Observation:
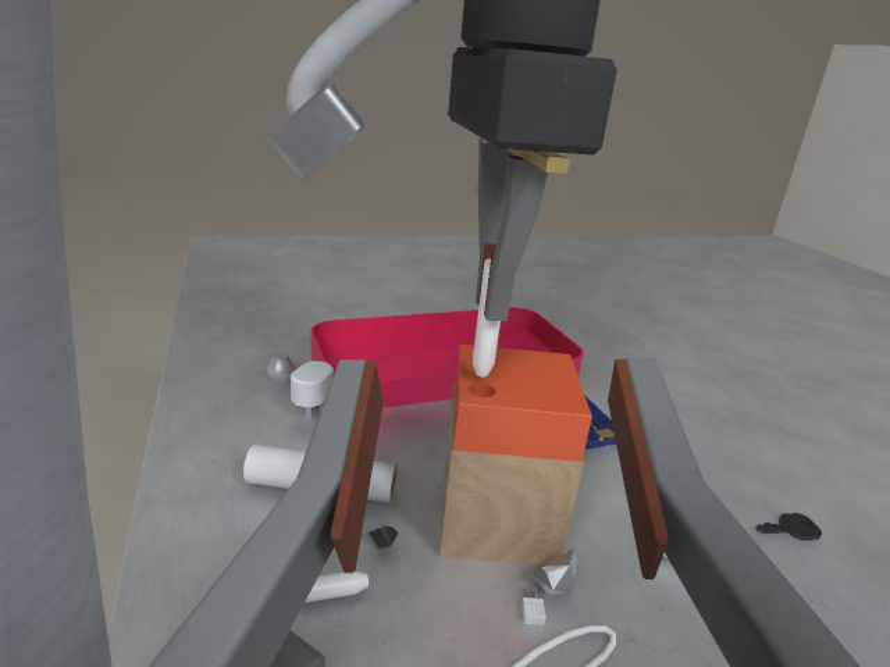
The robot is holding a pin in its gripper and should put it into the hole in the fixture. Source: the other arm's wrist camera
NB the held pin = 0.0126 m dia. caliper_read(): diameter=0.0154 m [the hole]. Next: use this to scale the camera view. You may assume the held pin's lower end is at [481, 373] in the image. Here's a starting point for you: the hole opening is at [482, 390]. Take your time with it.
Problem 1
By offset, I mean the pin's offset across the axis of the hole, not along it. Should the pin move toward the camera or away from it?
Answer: toward

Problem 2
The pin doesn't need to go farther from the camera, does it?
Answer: No, it doesn't.

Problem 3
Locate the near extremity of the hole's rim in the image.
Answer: [481, 397]

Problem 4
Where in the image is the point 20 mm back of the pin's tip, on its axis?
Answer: [486, 342]

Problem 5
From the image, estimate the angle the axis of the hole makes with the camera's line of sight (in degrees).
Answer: 60

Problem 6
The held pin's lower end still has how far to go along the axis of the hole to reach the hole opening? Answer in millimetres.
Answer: 5.8 mm

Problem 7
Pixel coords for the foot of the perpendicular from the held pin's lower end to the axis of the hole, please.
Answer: [483, 381]

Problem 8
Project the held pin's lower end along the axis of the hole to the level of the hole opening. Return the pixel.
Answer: [480, 382]
